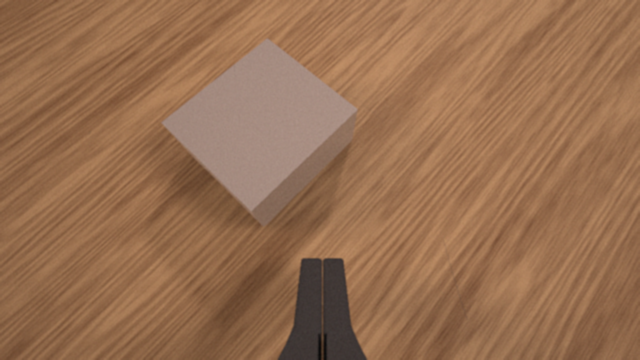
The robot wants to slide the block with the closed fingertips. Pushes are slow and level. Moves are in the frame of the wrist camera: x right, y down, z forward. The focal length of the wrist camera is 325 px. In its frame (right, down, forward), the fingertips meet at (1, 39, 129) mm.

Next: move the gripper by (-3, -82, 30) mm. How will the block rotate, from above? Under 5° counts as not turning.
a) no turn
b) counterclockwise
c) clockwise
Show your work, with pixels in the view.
The push goes from (322, 279) to (316, 92).
In the view, it goes mostly up.
The center of mass is at (265, 132). Projected to the push's height, it's at (264, 127).
The push's line passes right of the center of mass.
Pushing up, right of the center of mass, turns it counterclockwise.
Answer: b
